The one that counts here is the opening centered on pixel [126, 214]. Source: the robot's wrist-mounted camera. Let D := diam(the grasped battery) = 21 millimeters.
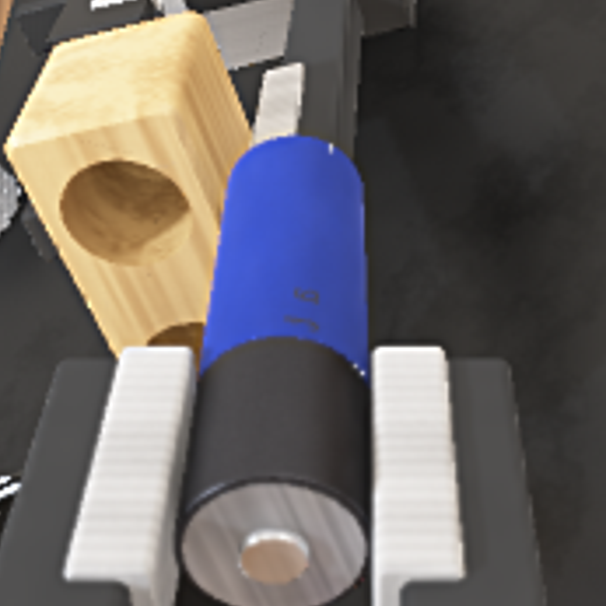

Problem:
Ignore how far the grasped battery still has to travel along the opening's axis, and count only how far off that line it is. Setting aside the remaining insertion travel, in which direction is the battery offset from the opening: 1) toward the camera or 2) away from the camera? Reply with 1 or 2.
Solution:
1
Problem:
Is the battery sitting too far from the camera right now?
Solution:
No
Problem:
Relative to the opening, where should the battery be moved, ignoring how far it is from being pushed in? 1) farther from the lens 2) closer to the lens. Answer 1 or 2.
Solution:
1
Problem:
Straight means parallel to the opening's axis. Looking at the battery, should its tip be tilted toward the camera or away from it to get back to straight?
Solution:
toward
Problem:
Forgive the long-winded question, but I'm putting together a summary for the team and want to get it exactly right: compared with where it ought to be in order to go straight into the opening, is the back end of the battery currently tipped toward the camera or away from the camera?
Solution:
Toward
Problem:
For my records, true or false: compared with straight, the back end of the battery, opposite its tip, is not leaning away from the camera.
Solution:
True
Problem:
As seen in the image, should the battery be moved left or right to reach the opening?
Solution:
Left
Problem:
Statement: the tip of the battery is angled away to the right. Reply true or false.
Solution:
false
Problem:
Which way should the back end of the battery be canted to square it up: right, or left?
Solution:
It should be canted left.
